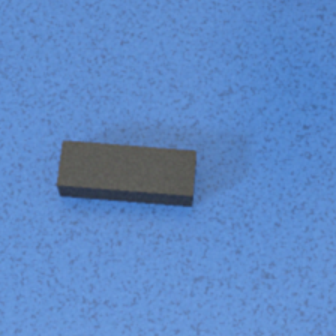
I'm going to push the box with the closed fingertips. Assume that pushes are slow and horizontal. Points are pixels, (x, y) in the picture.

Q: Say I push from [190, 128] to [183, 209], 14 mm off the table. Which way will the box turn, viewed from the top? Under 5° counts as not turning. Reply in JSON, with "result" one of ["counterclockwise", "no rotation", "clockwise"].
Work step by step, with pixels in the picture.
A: In the picture, it goes mostly down.
The center of mass is at [127, 173].
The push's line passes right of the center of mass.
Pushing down, right of the center of mass, turns it clockwise.
Answer: {"result": "clockwise"}
